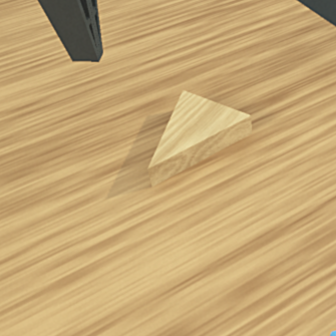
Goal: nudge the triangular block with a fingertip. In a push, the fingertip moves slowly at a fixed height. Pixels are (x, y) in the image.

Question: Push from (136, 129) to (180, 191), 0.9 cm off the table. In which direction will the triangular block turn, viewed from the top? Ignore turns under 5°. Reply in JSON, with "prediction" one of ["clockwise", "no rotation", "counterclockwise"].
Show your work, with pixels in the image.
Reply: In the image, it goes mostly down.
The center of mass is at (196, 131).
The push's line passes left of the center of mass.
Pushing down, left of the center of mass, turns it counterclockwise.
Answer: {"prediction": "counterclockwise"}
